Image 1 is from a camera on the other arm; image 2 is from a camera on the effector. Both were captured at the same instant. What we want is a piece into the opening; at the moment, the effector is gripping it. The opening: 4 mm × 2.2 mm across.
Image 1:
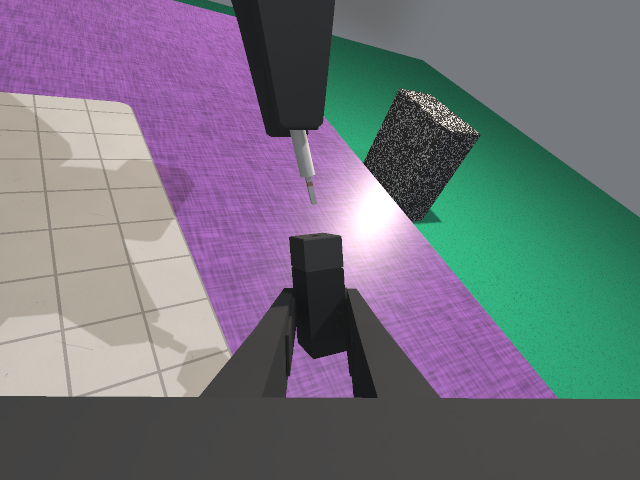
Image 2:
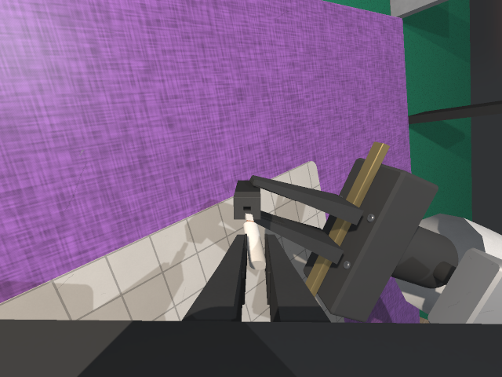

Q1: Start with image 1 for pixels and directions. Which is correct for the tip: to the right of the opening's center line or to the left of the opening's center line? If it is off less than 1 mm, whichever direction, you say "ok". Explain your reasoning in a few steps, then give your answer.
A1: Tip at (314,203), opening at (314,235)
Gap along the axis ≈ 10.8 mm
Pushed straight in, it lands at (316,235)
Its miss has a component of 2.1 px to the right
Scale that way ≈ 2.97 px/mm
Offset = 2.1 / 2.97 = 0.7 mm
Answer: ok
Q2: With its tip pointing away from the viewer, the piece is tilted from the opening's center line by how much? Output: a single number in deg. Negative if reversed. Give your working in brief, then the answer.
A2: If it were straight, the piece would be seen about 89° from end-on
It's seen about 78° from end-on
Its tail end leans 89 - 78 = 11° toward the viewer, so its tip points away from the viewer
Answer: +11
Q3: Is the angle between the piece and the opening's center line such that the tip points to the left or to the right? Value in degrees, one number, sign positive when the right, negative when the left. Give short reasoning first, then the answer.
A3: Tip at (314,203)
20 mm back along its center line: (300,142)
If it were straight, that would be at (309,142)
The difference has a component of 9.1 px to the left
At about 3.12 px/mm, that's 9.1 / 3.12 = 2.9 mm
Its tail end leans asin(2.9 / 20) = 8° that way, so its tip points to the right
Answer: +8
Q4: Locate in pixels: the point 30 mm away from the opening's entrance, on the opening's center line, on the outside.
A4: (307,145)
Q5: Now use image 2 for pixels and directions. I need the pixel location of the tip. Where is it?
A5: (248,215)
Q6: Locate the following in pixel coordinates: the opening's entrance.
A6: (247,208)
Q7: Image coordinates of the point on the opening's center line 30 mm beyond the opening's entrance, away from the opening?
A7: (245,231)
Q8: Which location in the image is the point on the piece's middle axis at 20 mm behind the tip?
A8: (253,239)
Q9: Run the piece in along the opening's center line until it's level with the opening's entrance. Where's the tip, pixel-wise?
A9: (249,208)
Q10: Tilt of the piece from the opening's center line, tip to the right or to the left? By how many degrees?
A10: Left, 8°
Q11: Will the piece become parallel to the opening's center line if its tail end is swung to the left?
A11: Yes
